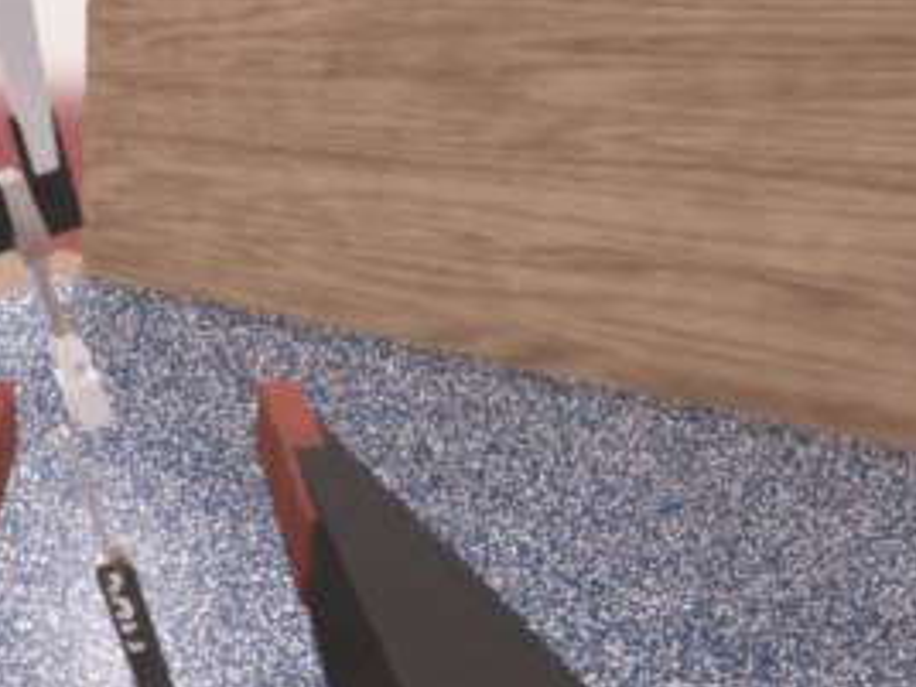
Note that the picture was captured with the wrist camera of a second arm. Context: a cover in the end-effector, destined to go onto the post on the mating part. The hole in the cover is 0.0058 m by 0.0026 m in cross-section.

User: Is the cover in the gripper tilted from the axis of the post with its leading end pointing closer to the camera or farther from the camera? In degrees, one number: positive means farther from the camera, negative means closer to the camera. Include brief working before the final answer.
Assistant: If it were straight, the cover would be seen about 63° from end-on
It's seen about 55° from end-on
Its rear end leans 63 - 55 = 8° closer to the camera, so its leading end points farther from the camera
Answer: +8
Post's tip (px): [64, 429]
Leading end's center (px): [91, 416]
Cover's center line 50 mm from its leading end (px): [21, 219]
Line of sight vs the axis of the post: 63°
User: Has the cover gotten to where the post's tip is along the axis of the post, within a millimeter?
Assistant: Yes
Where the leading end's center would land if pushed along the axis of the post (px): [92, 420]
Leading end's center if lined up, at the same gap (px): [63, 425]
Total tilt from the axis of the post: 8°
